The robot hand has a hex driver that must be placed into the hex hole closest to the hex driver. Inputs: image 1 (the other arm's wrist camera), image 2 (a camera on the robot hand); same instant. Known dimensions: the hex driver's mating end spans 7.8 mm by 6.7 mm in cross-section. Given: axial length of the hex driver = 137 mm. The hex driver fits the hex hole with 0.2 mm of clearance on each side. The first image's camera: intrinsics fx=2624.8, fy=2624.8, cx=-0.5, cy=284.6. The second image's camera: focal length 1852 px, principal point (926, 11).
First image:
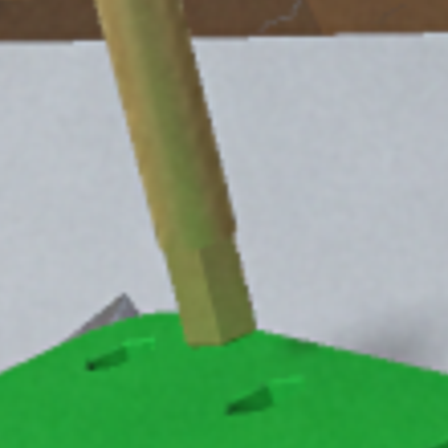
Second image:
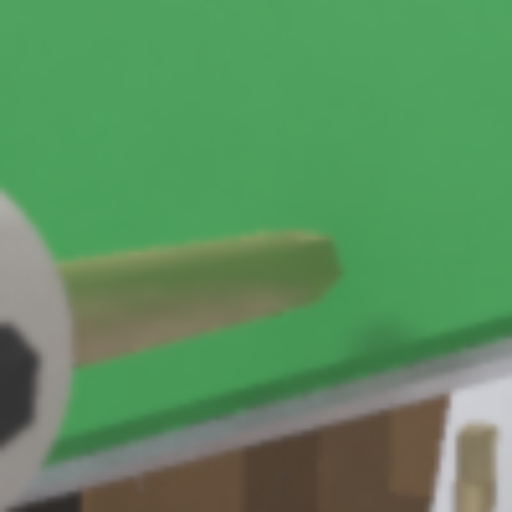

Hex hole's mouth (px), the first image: (264, 395)
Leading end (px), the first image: (222, 335)
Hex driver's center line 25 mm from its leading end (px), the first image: (160, 87)
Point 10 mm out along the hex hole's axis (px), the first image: (228, 299)
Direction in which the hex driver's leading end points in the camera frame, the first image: [0.26, 0.93, 0.26]
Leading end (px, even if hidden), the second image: (307, 266)
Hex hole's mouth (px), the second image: (270, 279)
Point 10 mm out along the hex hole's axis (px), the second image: (242, 277)
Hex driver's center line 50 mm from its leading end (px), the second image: (92, 310)
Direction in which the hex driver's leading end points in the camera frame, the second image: [-0.01, 0.07, 1.00]
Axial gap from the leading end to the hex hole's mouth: 5.6 mm
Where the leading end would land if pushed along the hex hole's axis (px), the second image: (321, 267)
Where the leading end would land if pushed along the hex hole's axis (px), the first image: (242, 388)

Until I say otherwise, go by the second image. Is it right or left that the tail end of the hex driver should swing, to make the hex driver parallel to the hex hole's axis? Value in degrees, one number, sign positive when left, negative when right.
-3

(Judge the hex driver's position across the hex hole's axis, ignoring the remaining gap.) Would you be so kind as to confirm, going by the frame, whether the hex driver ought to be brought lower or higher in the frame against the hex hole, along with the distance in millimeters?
Lower, 1.3 mm

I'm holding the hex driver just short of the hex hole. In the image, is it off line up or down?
up

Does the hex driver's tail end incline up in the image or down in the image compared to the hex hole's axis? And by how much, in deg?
Down, 6 degrees
